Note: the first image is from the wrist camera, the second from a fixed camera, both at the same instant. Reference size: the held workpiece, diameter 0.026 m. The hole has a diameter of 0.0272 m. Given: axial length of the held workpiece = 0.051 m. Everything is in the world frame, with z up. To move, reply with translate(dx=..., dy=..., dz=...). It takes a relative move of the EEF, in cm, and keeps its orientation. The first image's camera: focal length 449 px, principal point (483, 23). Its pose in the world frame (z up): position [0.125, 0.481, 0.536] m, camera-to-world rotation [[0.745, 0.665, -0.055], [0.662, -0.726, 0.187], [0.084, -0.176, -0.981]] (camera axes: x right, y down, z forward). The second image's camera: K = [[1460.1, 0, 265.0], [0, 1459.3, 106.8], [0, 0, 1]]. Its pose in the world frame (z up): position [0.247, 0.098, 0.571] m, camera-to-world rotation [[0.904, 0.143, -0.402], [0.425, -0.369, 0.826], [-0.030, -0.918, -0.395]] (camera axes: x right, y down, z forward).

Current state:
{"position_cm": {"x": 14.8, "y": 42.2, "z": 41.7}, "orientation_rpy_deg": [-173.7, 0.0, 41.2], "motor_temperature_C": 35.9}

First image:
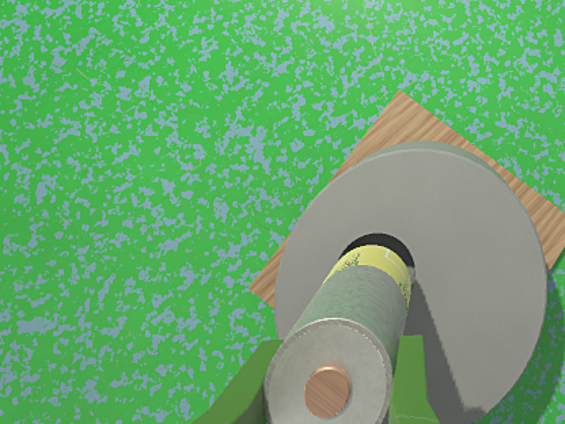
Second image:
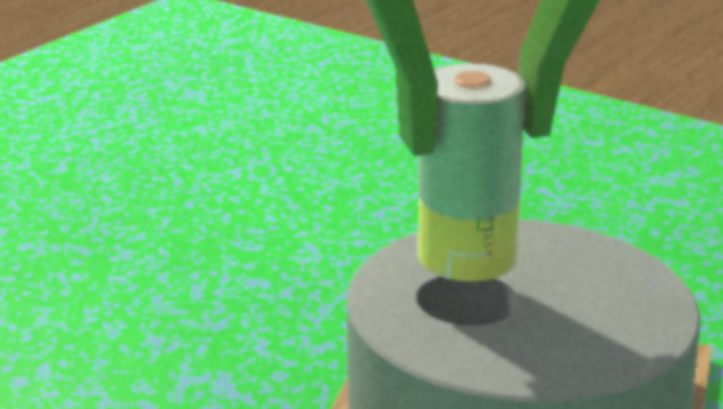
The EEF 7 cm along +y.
translate(dx=0.0, dy=7.0, dz=0.0)
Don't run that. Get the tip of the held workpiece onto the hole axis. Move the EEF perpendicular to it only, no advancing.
translate(dx=0.0, dy=0.0, dz=0.0)
